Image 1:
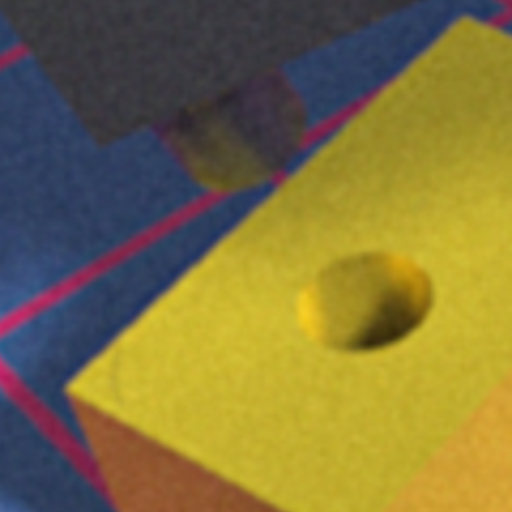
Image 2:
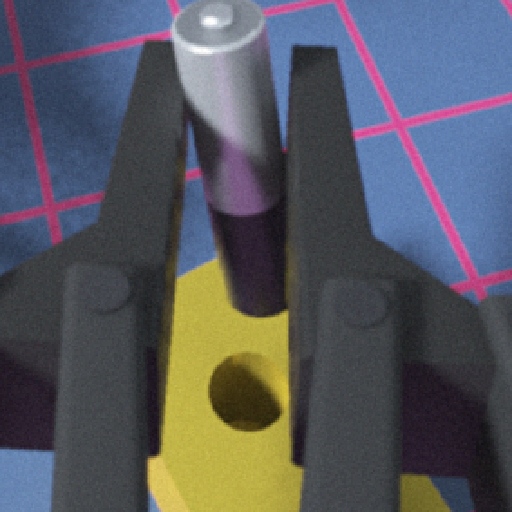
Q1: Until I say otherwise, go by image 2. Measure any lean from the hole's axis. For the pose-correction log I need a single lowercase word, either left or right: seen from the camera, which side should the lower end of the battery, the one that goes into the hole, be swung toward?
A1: left
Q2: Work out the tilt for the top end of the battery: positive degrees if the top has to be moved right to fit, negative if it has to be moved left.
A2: +9°
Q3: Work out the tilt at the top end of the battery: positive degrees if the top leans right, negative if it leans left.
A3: -9°
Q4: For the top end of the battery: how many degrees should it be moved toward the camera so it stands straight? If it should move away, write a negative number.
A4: +13°
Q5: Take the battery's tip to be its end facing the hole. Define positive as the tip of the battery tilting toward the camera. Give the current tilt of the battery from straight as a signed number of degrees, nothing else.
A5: 13
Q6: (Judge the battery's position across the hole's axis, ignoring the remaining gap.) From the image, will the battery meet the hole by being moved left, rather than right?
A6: Yes
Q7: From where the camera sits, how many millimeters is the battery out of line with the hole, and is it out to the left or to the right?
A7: 1 mm, to the right
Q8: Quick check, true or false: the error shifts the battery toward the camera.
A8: False
